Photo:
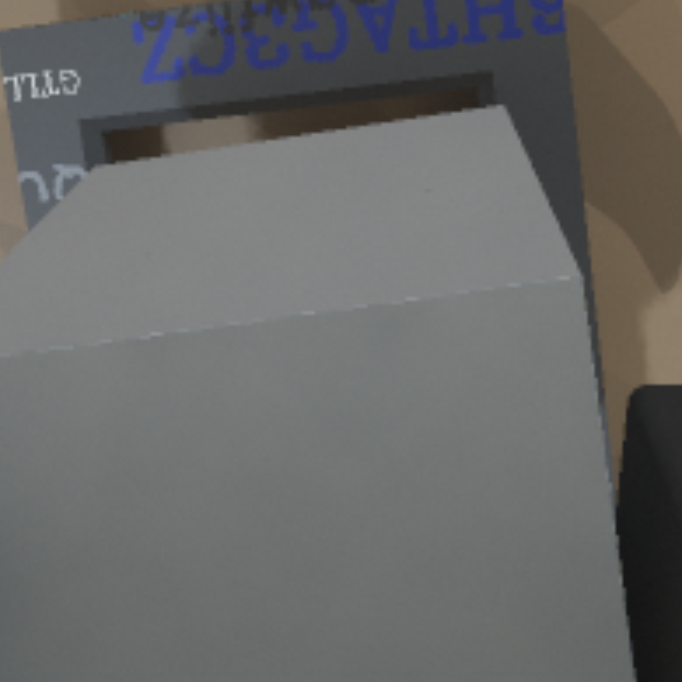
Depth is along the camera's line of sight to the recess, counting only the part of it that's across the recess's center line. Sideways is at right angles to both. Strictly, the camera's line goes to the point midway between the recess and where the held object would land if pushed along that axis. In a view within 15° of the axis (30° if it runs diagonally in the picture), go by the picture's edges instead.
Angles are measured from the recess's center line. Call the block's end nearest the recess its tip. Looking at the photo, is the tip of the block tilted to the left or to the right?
To the left.
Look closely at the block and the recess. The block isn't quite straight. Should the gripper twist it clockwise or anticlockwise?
clockwise
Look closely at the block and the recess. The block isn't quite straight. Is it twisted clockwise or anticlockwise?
anticlockwise
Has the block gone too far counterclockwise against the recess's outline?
Yes
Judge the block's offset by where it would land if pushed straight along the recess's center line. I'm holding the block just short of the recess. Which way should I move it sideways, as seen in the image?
Left.
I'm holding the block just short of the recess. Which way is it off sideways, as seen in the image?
Right.
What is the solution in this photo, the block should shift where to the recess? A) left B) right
A
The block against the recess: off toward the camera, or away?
toward the camera
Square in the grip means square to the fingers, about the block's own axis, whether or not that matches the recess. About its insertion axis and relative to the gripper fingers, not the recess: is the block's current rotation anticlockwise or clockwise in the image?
anticlockwise
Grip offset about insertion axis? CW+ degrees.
-9.6°
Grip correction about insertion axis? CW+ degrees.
+9.6°
